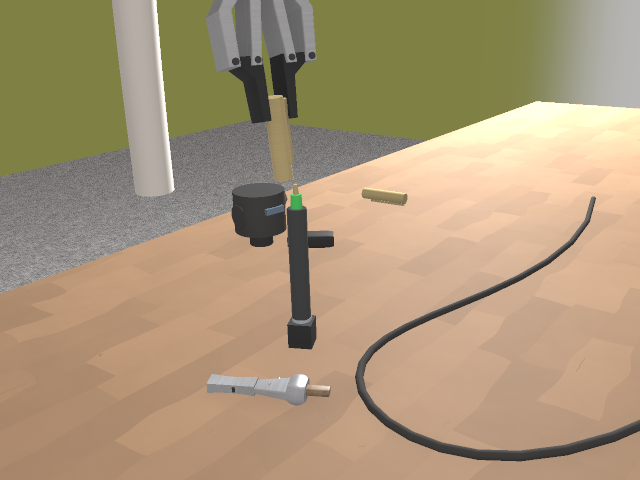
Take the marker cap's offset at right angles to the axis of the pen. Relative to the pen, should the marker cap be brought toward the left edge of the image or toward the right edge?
It should be brought toward the right edge.
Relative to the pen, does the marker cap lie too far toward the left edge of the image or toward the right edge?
It lies too far toward the left edge.
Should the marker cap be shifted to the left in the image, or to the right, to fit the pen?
It should be shifted to the right.
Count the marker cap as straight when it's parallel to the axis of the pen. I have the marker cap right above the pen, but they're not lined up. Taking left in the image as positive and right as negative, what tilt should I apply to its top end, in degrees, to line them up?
-5°
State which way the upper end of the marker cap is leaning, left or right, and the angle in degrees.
Left, 5 degrees
